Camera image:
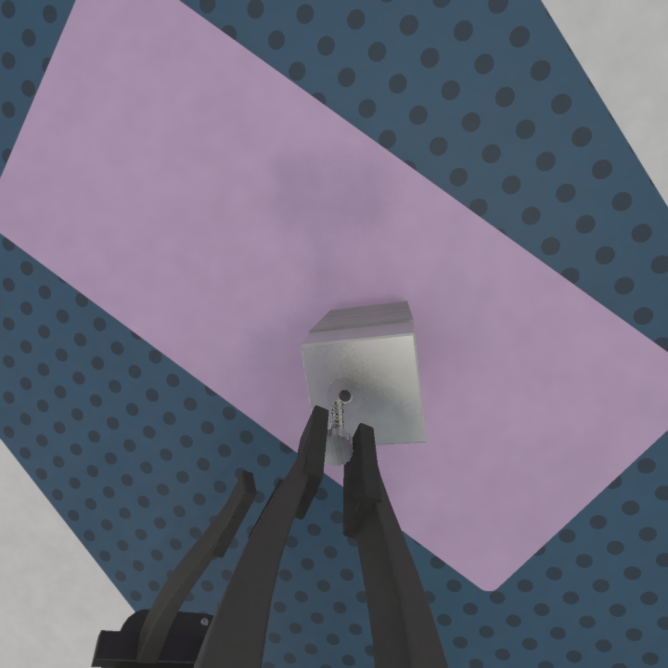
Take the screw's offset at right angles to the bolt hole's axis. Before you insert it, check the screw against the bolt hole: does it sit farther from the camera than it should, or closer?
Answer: Farther
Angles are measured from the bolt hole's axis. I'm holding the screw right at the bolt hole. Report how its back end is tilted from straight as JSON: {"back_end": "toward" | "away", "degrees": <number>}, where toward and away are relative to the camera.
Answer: {"back_end": "away", "degrees": 3.3}
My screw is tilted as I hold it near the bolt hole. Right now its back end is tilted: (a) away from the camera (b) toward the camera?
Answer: a
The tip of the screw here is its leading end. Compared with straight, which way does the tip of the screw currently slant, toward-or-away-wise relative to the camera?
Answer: Toward the camera
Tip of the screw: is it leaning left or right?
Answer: Left.
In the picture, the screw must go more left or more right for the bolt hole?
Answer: More right
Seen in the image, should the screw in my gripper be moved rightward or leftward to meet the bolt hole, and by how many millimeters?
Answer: Rightward, 1.8 mm
